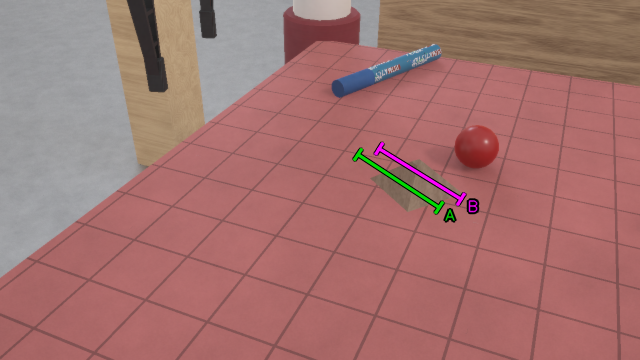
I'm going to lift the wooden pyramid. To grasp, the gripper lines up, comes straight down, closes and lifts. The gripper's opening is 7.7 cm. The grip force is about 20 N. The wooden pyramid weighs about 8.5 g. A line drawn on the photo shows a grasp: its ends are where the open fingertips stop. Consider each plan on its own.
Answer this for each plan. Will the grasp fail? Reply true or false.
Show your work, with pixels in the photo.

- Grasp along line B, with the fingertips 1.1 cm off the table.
Open fingertips: (379, 148) and (461, 199)
Way in: clear.
The fingers overlap it by 0.8 cm from their tips.
They meet a corner or a slope.
That's too steep for friction to hold.
Answer: true

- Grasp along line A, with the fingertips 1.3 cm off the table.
Open fingertips: (357, 154) and (439, 207)
Way in: clear.
Between the pads: nothing. They close 0.6 cm short of it.
Answer: true
